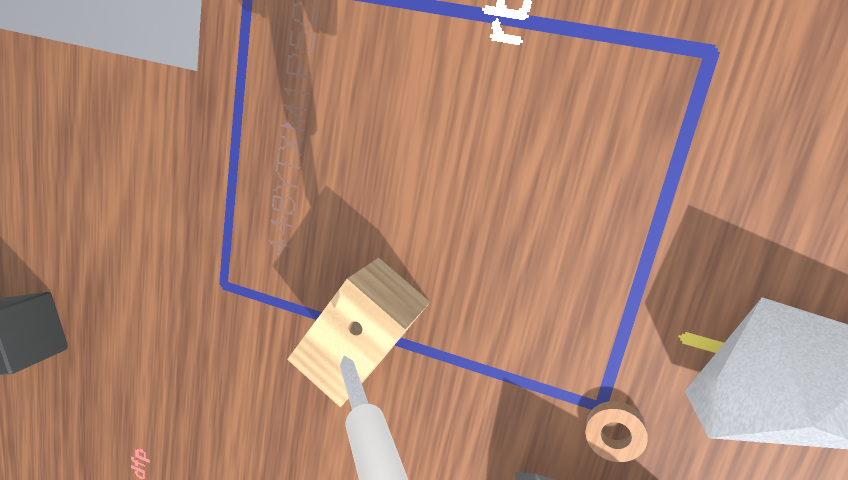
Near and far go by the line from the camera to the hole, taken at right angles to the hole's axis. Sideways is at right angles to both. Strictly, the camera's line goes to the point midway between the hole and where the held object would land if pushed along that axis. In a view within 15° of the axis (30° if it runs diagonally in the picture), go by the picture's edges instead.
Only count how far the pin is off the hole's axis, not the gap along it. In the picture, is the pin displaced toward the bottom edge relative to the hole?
Yes

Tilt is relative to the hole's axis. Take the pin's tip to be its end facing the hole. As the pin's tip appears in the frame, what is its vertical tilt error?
Tip tilted up

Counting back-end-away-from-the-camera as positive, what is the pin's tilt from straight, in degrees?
-25 degrees

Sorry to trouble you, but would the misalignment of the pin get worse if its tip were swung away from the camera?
Yes

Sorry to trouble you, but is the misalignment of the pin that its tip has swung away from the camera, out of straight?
Yes
